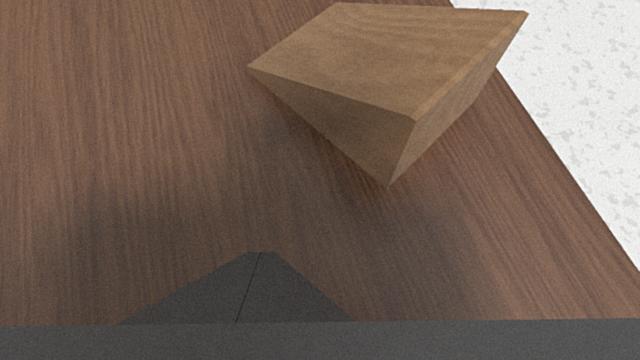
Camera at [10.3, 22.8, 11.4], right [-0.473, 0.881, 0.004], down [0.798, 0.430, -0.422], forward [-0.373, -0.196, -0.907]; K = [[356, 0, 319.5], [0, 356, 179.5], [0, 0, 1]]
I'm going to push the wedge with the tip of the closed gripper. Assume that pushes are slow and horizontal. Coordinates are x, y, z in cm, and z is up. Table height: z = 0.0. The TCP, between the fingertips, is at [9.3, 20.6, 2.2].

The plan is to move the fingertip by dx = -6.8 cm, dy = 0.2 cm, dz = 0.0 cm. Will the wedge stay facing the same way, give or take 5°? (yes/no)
yes

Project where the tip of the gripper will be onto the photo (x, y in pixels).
[377, 80]

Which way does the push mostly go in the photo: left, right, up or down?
up

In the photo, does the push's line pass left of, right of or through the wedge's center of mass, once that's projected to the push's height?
Through it
